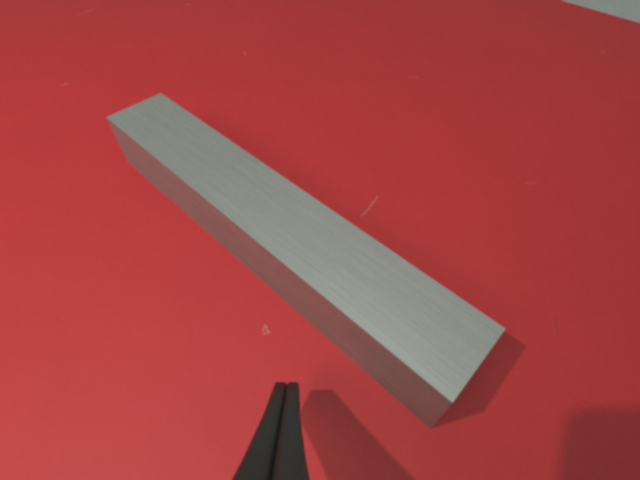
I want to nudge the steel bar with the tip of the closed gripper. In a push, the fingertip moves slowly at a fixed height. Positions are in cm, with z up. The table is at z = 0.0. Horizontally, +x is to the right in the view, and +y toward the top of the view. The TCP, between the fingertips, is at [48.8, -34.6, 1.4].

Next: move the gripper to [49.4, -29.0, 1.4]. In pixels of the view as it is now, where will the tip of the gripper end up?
[310, 253]

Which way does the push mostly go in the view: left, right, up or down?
up

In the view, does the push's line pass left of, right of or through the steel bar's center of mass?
Right of it

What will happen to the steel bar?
It slides, and turns counterclockwise by about 10° (seen from above).

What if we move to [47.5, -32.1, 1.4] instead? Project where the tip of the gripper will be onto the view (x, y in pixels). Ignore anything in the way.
[254, 321]

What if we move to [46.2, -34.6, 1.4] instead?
[206, 396]

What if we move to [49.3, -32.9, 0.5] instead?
[305, 353]

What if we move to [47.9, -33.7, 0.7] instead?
[263, 373]
